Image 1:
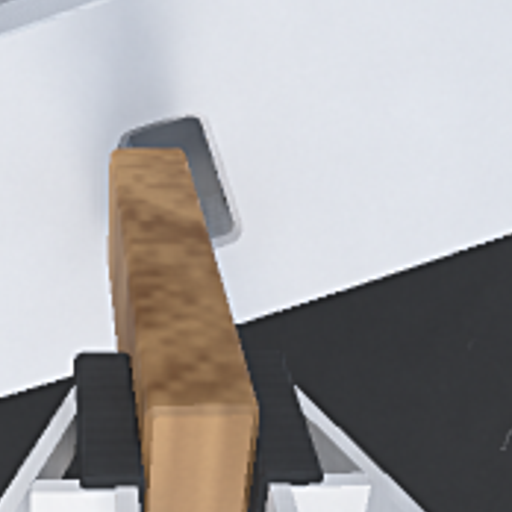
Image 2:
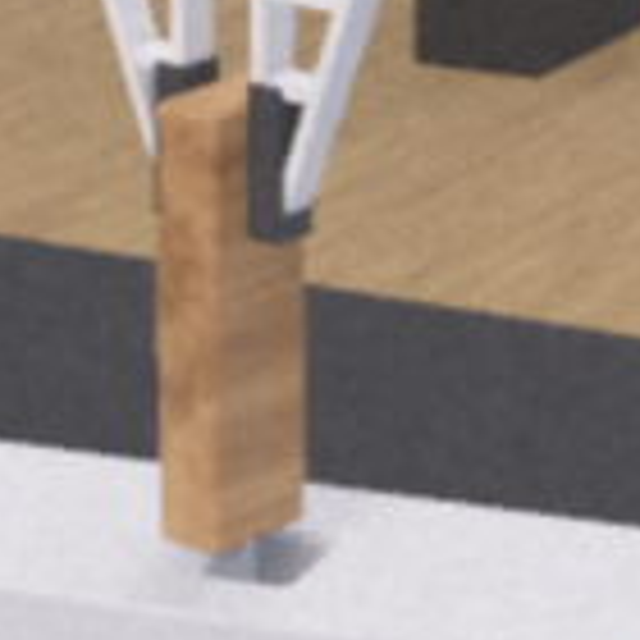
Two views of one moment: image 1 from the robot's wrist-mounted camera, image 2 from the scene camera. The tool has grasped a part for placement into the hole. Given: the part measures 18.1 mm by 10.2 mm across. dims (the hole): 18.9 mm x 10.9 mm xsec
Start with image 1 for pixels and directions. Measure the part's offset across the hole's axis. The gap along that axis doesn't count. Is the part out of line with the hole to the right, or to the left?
left
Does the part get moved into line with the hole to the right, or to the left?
right
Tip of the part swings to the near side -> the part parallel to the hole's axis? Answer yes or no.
No
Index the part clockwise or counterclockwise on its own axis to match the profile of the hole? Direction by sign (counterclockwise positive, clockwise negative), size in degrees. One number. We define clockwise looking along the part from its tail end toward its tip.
20
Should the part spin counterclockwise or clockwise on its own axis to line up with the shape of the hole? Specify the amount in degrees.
20° counterclockwise
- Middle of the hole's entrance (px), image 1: [181, 188]
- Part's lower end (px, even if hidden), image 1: [145, 207]
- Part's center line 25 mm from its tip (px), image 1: [162, 297]
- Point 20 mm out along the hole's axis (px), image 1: [197, 249]
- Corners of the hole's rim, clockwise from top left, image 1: [123, 140], [199, 115], [237, 234], [164, 257]
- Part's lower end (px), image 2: [232, 530]
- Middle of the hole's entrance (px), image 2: [270, 556]
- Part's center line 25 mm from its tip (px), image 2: [231, 354]
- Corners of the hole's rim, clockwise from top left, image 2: [204, 573], [258, 528], [335, 539], [283, 585]
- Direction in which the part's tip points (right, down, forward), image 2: [0.08, 0.93, 0.37]
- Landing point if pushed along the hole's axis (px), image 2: [231, 550]
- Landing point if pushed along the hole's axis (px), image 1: [143, 199]
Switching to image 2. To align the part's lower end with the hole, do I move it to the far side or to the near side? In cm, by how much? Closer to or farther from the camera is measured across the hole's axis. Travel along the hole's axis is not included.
0.22 cm to the near side
